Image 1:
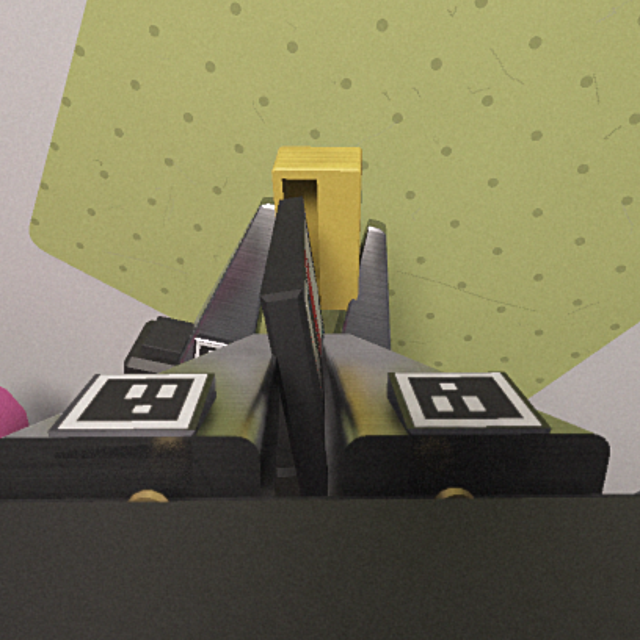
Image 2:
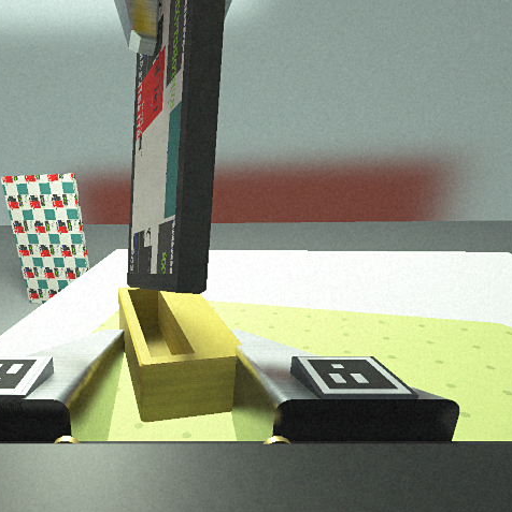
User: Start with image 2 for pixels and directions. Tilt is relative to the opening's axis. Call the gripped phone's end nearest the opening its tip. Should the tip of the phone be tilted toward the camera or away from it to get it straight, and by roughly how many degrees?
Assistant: Away from the camera, 18°

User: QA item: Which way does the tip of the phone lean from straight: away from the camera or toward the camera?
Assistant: The tip leans 18° toward the camera.

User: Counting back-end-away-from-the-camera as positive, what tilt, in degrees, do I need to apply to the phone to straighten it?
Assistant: -18 degrees

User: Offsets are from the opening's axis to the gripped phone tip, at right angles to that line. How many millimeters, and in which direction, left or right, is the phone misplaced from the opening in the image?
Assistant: 1.3 mm, right

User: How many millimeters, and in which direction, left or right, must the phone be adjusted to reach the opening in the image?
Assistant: 1.3 mm, left

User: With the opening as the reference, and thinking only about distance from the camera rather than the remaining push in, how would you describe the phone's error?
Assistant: Closer to the camera than the target

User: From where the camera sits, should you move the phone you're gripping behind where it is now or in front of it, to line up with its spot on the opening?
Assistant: Behind

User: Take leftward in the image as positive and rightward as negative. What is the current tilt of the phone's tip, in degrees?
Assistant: 3°

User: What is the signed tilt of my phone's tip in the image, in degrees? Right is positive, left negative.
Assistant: -3°
